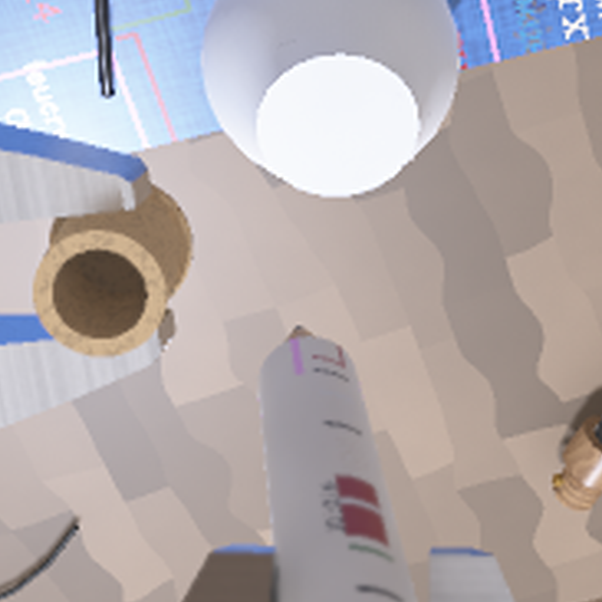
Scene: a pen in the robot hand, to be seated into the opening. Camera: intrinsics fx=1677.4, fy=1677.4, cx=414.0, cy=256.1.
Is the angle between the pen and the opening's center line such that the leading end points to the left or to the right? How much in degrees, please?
4° left

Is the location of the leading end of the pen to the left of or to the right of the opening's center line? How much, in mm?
24.6 mm right

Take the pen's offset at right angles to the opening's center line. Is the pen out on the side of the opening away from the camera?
No

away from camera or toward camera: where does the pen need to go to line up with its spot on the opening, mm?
away from camera, 10.7 mm

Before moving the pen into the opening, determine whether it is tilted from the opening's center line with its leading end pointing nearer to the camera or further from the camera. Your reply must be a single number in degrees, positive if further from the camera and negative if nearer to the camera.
2

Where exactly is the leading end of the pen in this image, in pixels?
(298, 329)

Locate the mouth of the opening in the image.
(99, 294)

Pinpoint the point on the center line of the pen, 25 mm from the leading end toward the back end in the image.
(312, 406)

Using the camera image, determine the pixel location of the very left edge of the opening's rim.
(53, 282)

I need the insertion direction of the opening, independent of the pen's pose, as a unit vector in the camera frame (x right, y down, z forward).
[-0.04, -0.28, 0.96]

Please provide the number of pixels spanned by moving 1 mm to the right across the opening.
7.8

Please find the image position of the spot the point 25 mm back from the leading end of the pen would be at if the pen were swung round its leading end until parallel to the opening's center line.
(292, 409)
